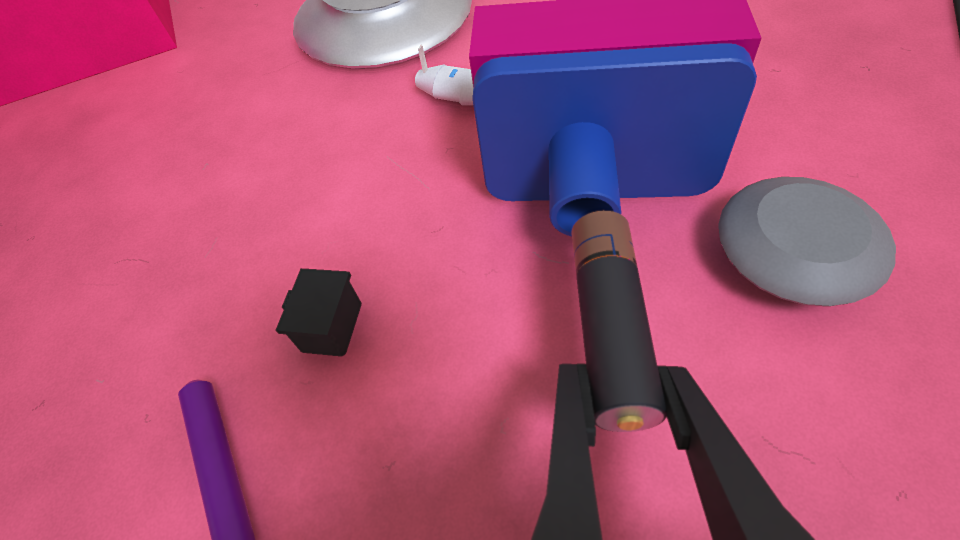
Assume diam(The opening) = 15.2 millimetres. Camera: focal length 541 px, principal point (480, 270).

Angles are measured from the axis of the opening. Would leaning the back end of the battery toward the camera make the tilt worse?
Yes
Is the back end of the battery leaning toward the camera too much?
Yes
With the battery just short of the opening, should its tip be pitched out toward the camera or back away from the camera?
Out toward the camera
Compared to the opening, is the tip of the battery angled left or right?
Left.
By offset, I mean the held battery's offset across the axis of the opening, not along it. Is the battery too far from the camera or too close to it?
Too close to the camera, by 3.8 mm.
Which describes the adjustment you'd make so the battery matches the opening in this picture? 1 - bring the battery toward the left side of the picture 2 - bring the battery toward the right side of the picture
1
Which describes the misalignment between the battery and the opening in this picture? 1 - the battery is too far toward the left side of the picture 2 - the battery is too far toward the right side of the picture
2
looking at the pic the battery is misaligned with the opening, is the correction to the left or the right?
to the left
